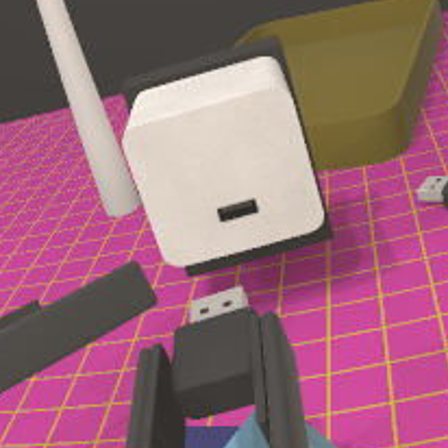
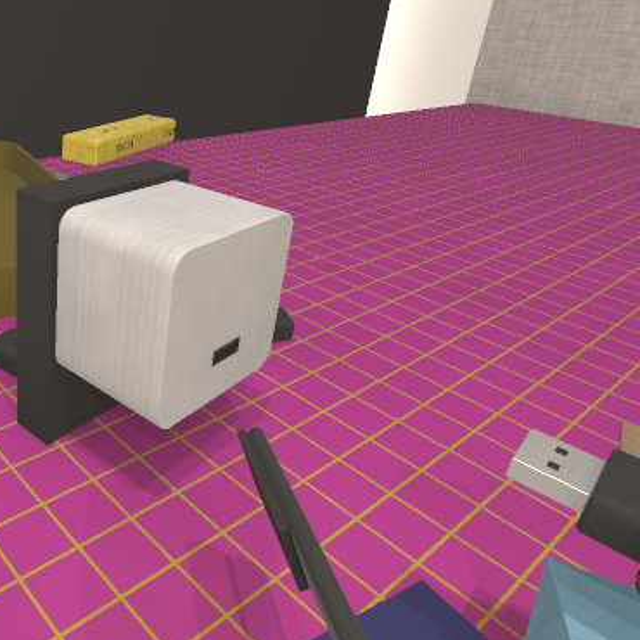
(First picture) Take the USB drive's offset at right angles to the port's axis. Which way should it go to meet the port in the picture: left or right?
Right
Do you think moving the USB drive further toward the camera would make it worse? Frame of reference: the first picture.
Yes
